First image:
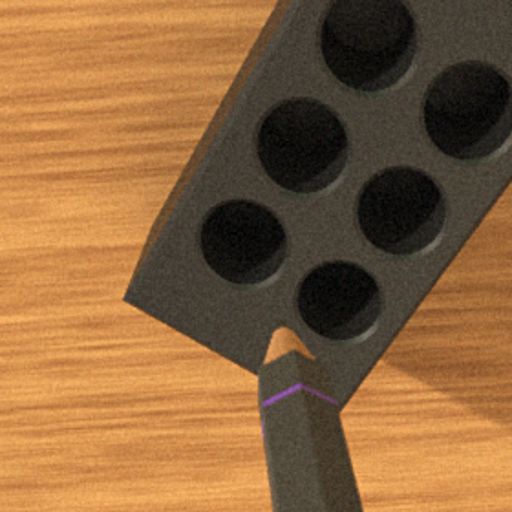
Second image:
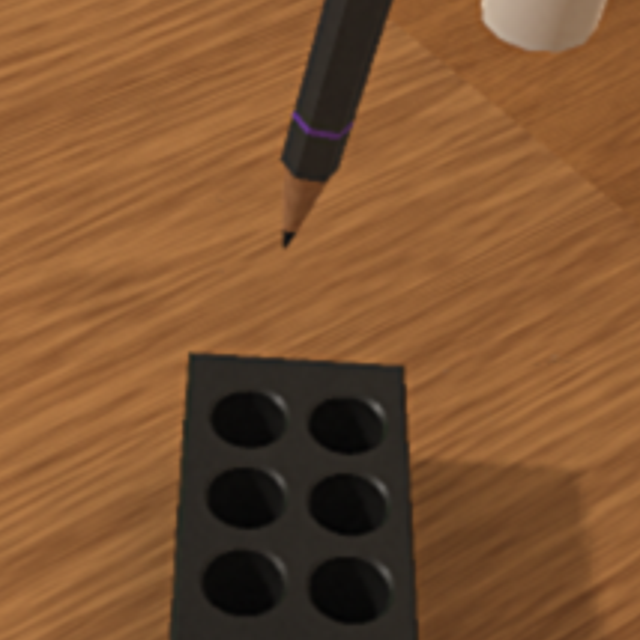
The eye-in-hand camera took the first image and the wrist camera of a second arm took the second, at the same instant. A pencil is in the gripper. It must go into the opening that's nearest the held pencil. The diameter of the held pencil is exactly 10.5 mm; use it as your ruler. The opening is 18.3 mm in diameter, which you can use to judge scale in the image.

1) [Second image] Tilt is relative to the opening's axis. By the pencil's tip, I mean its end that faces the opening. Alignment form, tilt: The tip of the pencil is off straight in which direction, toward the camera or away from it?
The tip is off straight by 4.8° toward the camera.
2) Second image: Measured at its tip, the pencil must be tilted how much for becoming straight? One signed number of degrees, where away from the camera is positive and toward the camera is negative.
+4.8°
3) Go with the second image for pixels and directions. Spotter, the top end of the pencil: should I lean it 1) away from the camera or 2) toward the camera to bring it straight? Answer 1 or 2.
2
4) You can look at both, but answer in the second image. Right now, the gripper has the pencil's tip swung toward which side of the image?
Left
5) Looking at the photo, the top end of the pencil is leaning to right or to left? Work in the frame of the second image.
right
